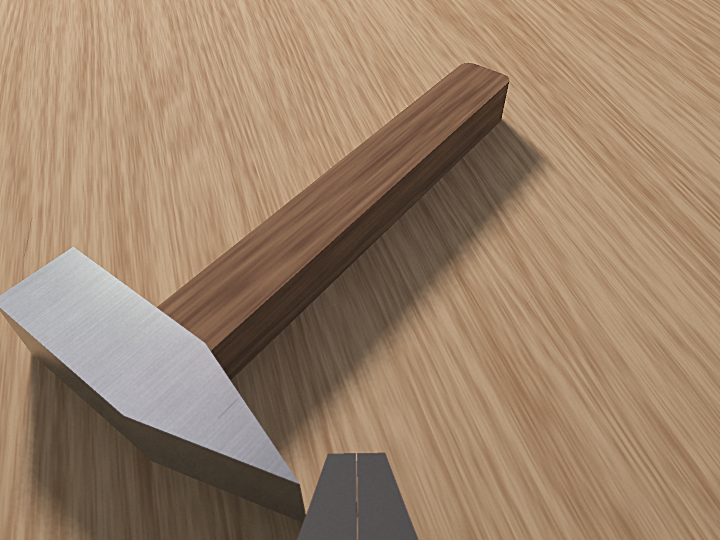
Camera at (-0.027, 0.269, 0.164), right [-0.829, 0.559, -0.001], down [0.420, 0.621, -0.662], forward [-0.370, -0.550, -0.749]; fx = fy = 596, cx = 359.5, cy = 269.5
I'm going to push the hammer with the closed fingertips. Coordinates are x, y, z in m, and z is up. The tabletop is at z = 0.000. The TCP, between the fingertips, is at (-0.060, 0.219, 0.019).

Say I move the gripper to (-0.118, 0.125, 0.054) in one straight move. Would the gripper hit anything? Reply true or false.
false

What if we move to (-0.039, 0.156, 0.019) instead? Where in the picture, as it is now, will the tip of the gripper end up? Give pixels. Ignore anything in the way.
(179, 339)
